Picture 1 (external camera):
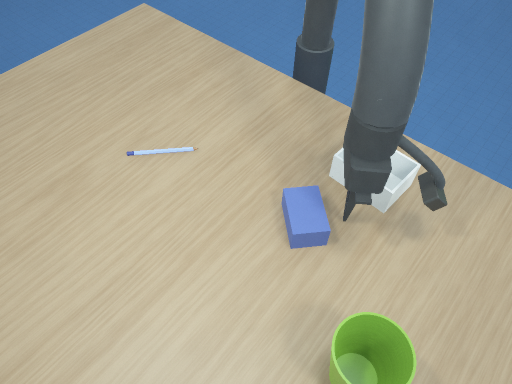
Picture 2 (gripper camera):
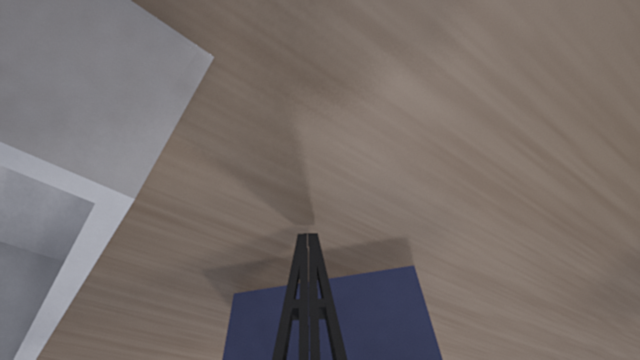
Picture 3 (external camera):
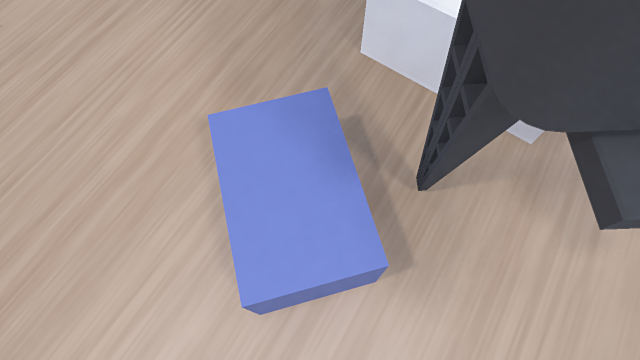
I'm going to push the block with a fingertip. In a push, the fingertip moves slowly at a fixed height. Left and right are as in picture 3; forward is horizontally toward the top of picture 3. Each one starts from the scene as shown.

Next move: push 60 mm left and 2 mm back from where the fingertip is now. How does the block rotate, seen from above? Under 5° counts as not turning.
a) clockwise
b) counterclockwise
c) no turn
b

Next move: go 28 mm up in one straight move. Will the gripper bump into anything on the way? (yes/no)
no

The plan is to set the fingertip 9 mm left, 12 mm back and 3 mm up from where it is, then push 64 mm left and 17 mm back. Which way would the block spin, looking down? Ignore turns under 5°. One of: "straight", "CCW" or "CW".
CW

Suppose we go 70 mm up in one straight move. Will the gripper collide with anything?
No.

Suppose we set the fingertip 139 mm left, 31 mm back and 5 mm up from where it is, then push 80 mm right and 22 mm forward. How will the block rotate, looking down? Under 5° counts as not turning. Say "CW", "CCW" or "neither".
CW

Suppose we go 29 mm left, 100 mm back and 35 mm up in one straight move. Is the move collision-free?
Yes.
